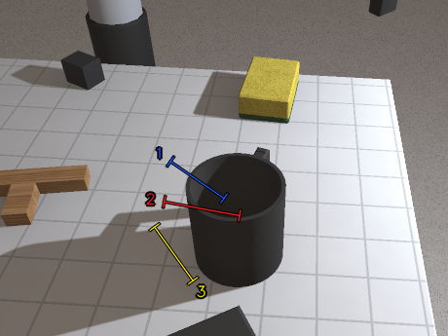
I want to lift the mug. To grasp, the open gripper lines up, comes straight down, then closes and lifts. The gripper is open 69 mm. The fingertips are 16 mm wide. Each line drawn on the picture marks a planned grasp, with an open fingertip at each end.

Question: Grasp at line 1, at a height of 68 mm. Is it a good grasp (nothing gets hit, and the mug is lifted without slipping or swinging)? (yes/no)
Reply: yes
